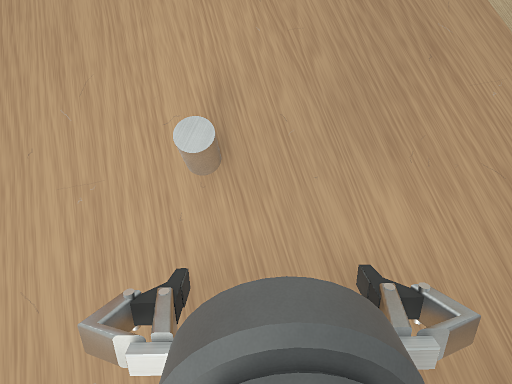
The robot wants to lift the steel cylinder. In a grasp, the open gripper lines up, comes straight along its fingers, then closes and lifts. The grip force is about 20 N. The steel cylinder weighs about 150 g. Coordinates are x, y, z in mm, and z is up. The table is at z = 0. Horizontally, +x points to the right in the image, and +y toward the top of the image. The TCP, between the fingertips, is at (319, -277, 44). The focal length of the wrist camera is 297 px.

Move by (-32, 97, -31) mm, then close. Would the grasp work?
Yes

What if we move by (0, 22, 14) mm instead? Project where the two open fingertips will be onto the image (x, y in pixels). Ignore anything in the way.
(186, 230) and (361, 226)

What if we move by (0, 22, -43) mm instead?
(205, 247) and (332, 244)
